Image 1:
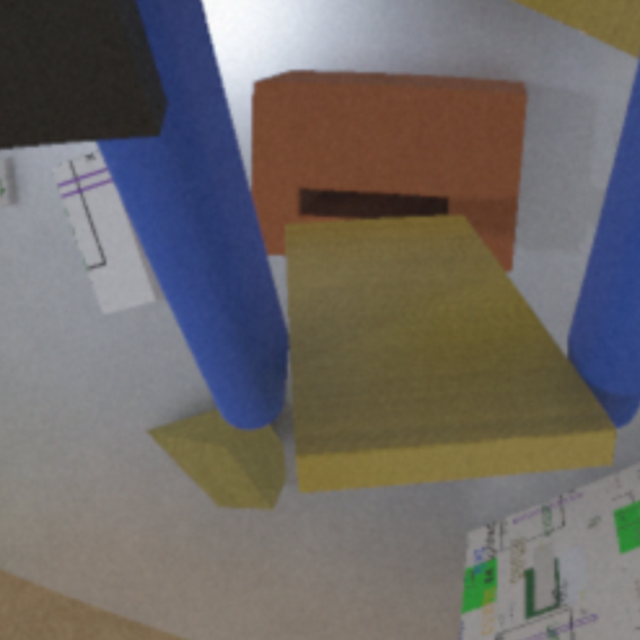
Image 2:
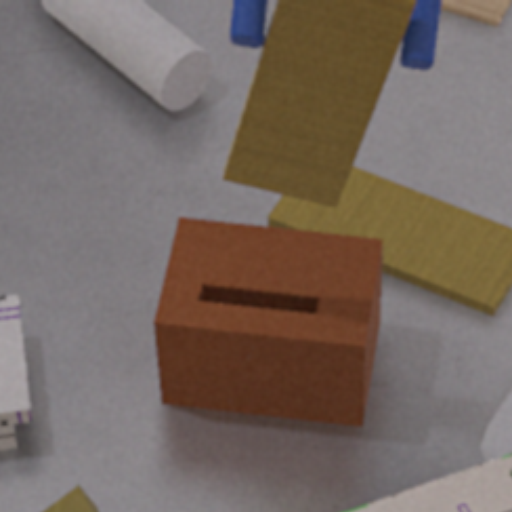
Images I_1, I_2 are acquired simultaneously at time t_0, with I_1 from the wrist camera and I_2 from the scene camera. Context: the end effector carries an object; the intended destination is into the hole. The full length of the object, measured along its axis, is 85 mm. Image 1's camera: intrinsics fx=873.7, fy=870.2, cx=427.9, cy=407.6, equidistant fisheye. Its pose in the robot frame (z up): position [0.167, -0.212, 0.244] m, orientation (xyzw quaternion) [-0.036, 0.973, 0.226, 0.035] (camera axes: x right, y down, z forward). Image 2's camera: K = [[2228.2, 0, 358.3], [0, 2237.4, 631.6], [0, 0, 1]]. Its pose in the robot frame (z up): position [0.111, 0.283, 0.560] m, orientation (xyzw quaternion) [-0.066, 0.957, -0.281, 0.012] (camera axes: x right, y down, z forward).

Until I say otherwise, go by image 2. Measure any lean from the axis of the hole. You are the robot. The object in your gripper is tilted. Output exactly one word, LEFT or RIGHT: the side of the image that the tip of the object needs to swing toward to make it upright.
RIGHT
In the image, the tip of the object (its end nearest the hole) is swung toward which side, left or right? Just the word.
left
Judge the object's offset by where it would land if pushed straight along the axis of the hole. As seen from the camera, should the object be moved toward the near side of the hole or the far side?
near
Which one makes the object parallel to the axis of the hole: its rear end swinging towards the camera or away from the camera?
away
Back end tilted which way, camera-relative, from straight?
Toward the camera.
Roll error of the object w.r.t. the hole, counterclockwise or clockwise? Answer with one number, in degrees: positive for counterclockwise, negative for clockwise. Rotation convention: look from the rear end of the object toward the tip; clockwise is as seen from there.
3
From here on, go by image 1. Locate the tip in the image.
[374, 230]
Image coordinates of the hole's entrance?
[372, 206]
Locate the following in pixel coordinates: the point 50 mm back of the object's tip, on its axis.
[413, 331]
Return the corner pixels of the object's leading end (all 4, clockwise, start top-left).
[284, 223], [463, 214], [462, 237], [285, 247]
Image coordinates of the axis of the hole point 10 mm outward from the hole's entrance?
[366, 215]
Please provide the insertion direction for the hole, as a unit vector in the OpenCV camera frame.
[0.08, -0.44, 0.90]
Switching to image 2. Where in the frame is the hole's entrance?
[258, 298]
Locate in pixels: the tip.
[280, 188]
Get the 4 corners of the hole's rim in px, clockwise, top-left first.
[201, 283], [319, 296], [315, 313], [198, 300]
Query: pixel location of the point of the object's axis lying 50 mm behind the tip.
[321, 71]
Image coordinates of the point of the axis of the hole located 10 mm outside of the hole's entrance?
[257, 276]
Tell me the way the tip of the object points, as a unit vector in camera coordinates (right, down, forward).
[-0.25, 0.47, 0.85]
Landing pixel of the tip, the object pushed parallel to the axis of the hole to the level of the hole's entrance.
[282, 287]
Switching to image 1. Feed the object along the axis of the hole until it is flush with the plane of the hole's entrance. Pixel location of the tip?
[400, 186]
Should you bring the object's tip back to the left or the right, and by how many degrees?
The right, 14°
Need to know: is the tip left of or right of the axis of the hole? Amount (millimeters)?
right, 6.9 mm
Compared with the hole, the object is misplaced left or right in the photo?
Right
